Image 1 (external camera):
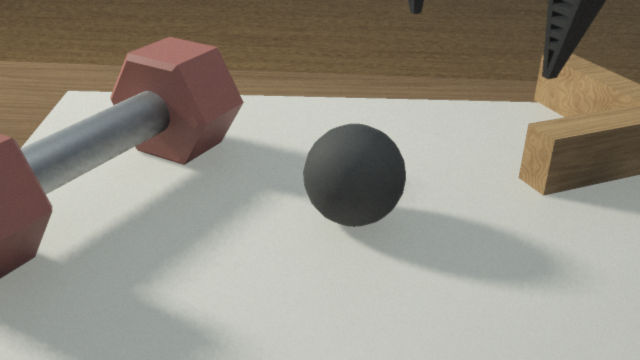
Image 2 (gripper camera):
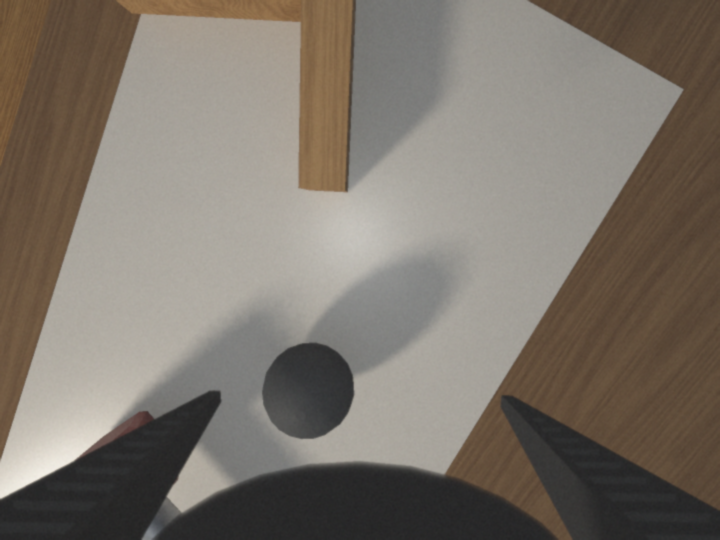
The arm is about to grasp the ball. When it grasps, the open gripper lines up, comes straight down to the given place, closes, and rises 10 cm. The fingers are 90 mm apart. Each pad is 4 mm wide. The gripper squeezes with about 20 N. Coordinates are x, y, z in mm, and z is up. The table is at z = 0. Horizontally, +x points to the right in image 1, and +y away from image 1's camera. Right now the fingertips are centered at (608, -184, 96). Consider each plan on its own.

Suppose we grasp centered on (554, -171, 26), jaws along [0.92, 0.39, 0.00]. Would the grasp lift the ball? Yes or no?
Yes

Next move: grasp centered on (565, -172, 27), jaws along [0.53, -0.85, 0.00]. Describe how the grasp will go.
It's held firmly, and lifts cleanly.

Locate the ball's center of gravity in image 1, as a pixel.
(354, 175)

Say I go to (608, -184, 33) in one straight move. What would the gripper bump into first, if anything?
Nothing

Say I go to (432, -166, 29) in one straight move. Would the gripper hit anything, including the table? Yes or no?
Yes

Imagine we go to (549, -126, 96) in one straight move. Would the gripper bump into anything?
No
